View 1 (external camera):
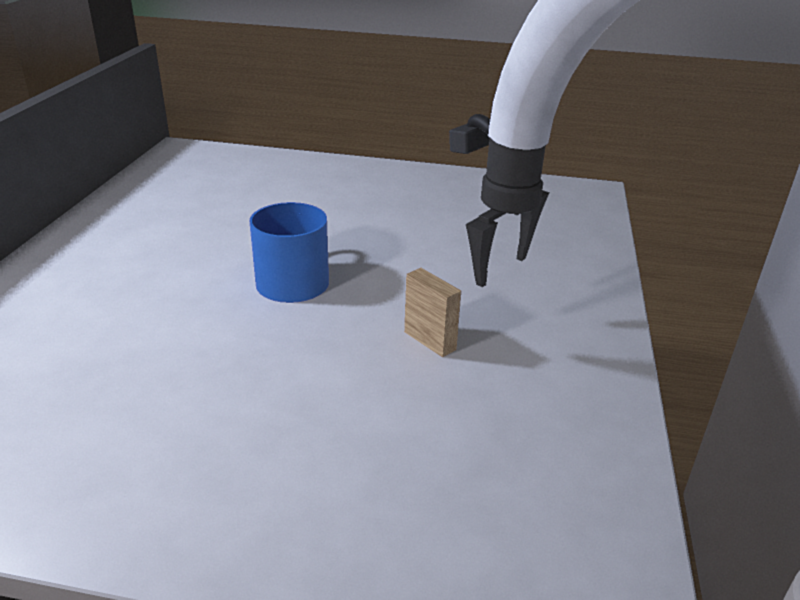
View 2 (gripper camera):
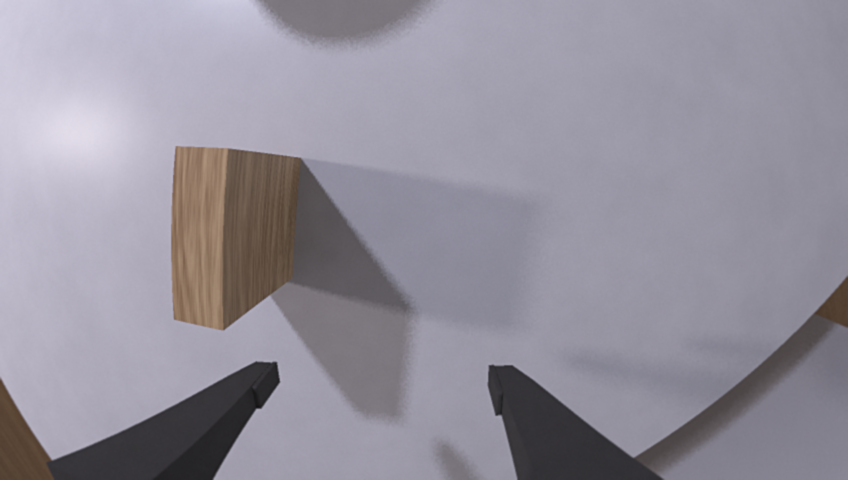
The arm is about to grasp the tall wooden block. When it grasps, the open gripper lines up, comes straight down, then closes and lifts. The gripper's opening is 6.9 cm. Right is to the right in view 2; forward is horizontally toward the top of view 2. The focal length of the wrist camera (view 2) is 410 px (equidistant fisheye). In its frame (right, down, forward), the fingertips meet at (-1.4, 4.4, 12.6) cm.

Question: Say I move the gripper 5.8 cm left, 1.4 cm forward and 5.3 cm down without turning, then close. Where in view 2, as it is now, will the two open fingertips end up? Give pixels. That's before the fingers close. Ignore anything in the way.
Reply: (205, 286) and (340, 288)

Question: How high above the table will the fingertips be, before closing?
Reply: 2.9 cm

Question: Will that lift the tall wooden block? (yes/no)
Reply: yes
